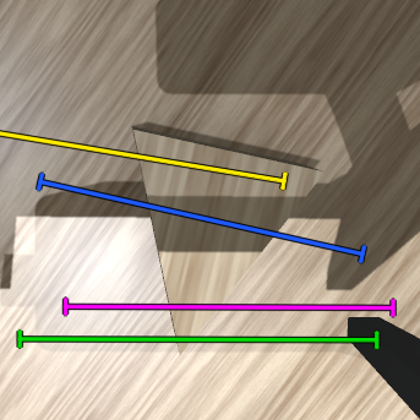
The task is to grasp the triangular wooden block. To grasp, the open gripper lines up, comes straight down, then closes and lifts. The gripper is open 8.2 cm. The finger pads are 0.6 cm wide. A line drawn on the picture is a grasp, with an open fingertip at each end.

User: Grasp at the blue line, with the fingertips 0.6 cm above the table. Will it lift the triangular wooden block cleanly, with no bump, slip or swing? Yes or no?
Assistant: Yes
